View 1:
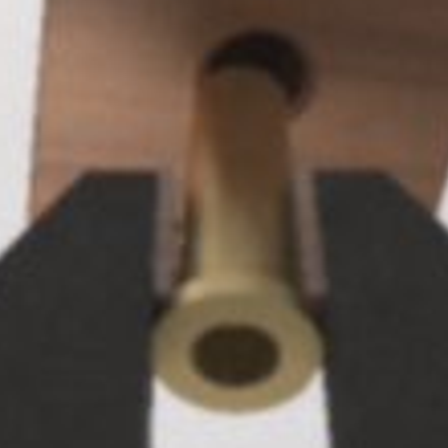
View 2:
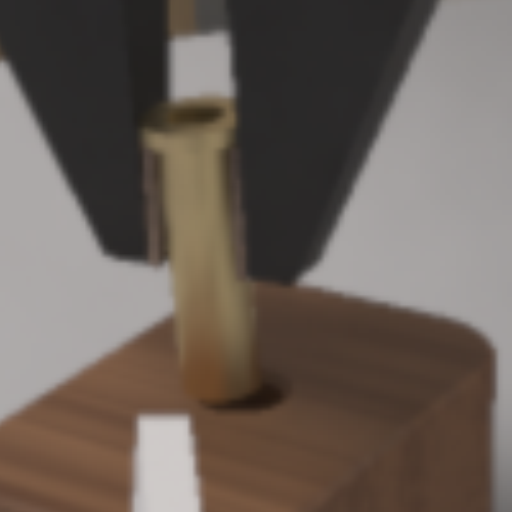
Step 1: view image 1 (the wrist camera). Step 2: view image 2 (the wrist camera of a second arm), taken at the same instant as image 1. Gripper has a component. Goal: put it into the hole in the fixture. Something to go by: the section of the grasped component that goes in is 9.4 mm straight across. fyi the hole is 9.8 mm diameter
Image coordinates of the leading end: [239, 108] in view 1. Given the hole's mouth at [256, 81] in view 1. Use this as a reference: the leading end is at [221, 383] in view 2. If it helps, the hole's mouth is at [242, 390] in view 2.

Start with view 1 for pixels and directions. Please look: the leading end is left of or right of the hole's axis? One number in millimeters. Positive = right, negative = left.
-1.8

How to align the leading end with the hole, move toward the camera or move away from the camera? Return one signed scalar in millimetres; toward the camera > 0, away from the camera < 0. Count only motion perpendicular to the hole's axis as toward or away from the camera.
2.0

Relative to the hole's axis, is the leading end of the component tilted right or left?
Right

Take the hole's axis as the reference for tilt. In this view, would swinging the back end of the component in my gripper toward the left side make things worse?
Yes
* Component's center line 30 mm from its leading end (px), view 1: [235, 323]
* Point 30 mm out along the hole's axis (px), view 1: [271, 281]
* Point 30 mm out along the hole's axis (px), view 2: [231, 152]
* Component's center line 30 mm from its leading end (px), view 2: [198, 145]
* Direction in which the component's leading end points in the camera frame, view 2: [0.12, 0.87, 0.47]
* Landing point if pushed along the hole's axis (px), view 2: [222, 395]
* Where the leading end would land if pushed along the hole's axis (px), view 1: [239, 100]

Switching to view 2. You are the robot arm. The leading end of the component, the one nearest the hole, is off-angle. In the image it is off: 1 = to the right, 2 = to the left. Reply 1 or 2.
1

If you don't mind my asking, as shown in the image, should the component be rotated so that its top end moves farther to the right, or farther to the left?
Its top end should move 2° farther to the right.
